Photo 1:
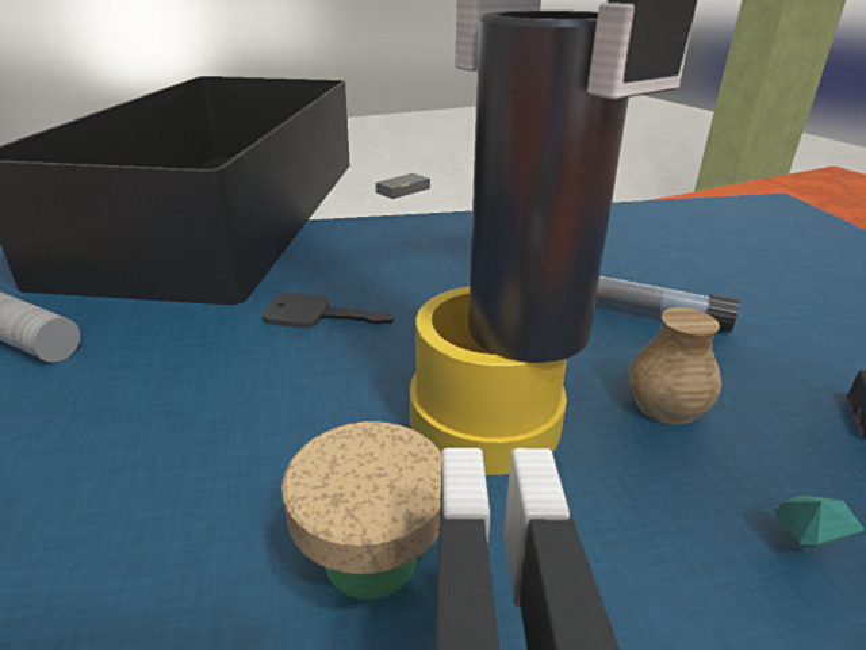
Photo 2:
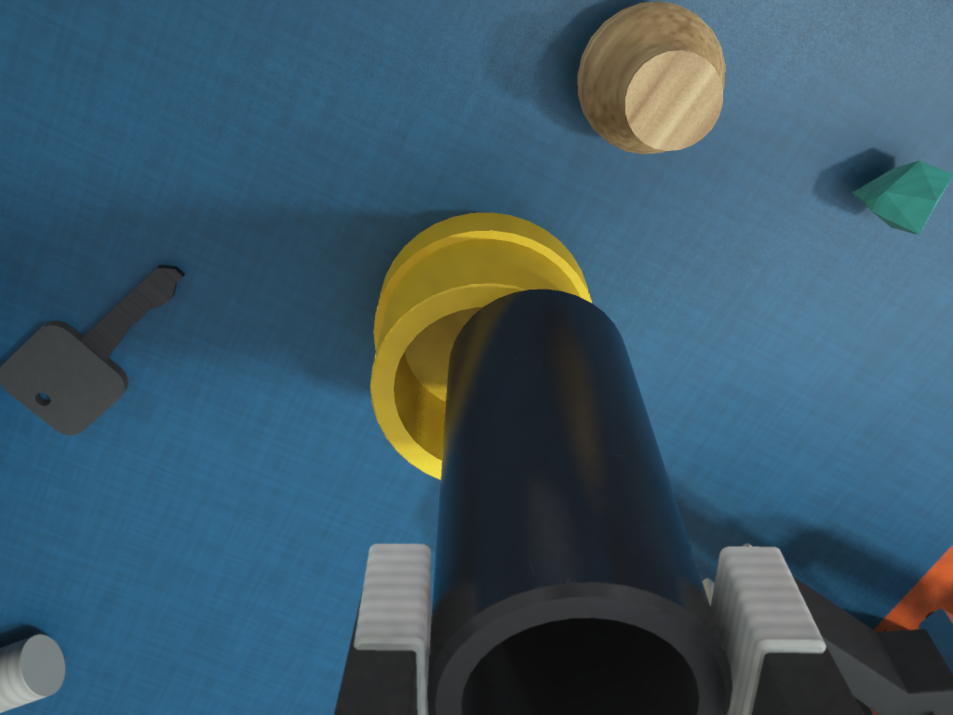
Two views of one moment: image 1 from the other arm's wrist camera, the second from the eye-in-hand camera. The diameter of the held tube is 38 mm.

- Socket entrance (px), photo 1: [492, 320]
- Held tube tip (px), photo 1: [528, 328]
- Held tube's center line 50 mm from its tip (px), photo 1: [543, 171]
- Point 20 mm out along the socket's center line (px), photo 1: [497, 264]
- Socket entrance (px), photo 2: [487, 392]
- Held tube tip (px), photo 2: [538, 372]
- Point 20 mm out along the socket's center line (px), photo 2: [488, 442]
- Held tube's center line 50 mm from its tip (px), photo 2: [556, 518]
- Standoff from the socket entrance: 0 mm
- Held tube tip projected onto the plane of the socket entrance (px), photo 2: [538, 371]
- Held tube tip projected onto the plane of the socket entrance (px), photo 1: [528, 329]
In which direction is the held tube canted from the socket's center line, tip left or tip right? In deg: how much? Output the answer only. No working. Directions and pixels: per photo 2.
Right, 1°
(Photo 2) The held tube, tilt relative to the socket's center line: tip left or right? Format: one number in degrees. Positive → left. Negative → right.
-1
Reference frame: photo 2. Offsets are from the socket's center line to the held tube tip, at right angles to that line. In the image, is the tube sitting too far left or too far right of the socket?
Right
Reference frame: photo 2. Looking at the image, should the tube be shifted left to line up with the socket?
Yes
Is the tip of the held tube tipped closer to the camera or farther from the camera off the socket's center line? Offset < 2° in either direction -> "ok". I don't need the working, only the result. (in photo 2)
ok
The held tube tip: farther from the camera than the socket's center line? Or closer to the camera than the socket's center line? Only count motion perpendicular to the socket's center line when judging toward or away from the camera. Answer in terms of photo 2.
Closer
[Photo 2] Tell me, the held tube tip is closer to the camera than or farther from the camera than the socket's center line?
Closer
